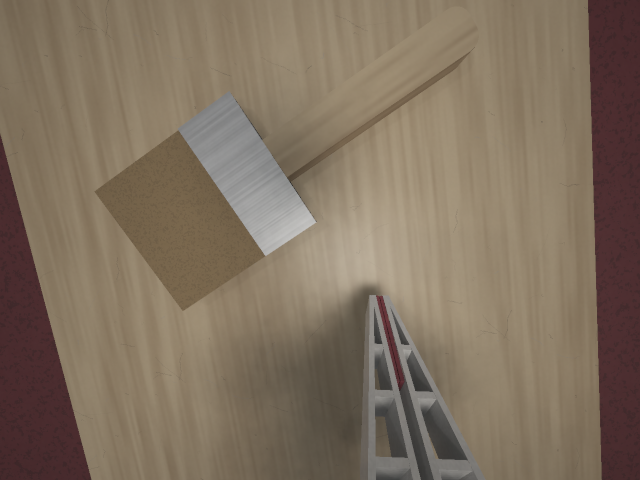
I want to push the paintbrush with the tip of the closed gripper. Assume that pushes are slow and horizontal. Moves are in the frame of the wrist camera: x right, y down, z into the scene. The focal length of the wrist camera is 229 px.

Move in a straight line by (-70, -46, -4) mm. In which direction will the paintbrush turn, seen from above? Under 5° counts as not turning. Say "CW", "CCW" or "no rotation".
CW
